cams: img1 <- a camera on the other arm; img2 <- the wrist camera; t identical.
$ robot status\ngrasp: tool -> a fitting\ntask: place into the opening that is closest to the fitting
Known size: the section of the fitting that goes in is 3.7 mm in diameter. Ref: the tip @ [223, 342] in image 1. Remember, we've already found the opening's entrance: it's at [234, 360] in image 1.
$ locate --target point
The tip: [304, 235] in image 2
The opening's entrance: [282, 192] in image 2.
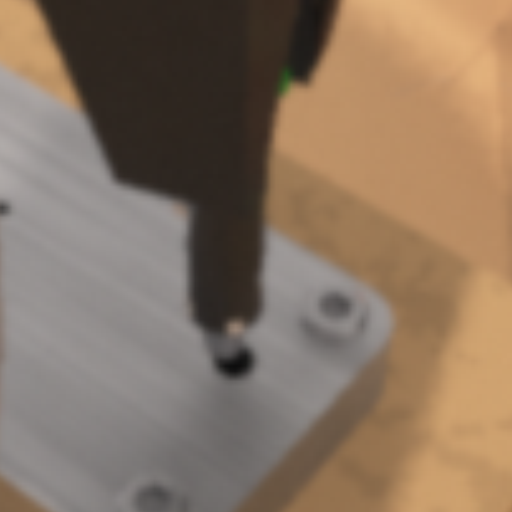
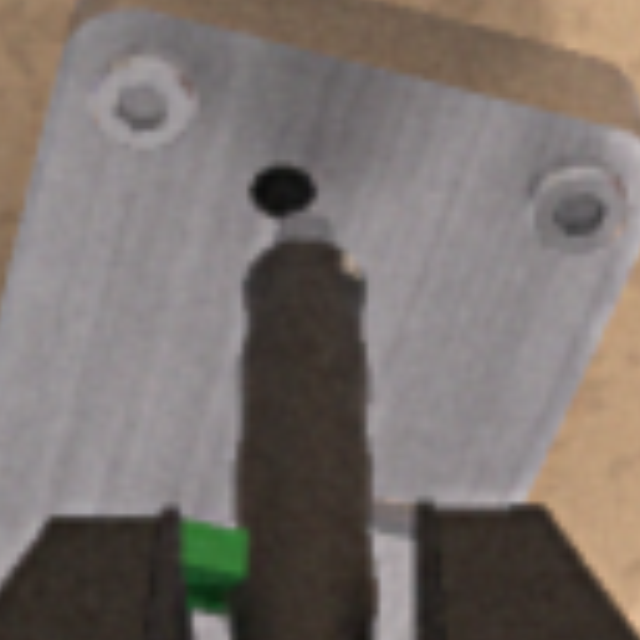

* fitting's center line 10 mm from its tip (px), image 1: [225, 273]
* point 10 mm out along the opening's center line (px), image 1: [237, 292]
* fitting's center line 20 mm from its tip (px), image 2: [303, 447]
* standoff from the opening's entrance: 4 mm
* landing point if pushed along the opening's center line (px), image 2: [305, 201]
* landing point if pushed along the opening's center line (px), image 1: [222, 369]
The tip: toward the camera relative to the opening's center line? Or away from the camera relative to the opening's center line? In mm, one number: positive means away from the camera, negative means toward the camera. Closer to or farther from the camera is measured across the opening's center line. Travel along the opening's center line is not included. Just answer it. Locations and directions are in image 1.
-1
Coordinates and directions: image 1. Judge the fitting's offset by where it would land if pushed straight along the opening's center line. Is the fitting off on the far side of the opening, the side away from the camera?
No
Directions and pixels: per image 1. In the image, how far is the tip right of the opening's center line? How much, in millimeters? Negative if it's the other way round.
-1
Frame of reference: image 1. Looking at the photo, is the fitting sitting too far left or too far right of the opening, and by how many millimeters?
Too far left, 1 mm
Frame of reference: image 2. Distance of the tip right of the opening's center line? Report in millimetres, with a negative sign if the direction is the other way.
1
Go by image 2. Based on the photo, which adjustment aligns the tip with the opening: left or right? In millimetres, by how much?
1 mm left
